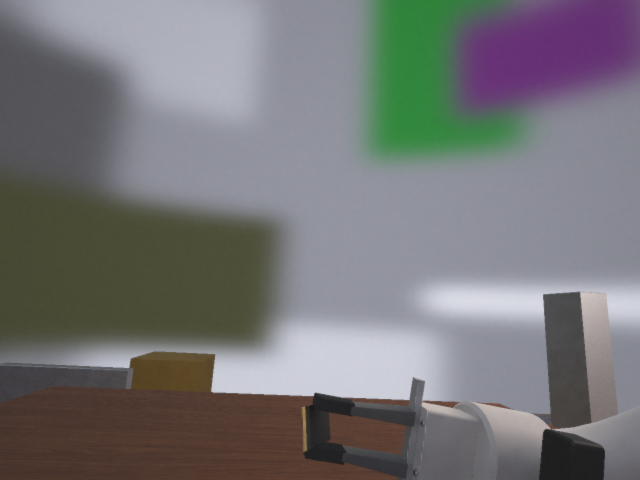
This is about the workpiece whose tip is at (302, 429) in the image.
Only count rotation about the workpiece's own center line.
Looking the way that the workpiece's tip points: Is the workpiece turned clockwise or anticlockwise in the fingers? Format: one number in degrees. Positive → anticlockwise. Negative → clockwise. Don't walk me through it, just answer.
-17.4
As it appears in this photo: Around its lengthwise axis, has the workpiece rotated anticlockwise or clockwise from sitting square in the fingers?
anticlockwise
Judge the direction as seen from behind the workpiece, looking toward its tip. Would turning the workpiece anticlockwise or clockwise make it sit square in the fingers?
anticlockwise
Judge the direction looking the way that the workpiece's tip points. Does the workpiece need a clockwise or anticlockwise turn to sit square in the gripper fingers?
anticlockwise
